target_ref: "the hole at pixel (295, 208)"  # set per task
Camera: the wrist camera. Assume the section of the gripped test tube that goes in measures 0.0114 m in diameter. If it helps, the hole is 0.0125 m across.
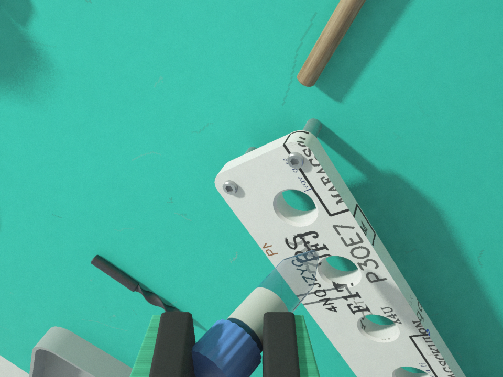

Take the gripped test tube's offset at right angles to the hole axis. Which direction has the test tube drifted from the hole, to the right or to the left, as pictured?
It has drifted to the right.

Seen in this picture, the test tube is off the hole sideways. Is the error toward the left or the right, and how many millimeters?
Toward the right, 10 mm

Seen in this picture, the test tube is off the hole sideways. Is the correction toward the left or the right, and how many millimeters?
Toward the left, 10 mm

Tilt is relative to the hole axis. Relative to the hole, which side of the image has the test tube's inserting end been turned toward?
Right

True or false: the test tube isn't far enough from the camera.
False
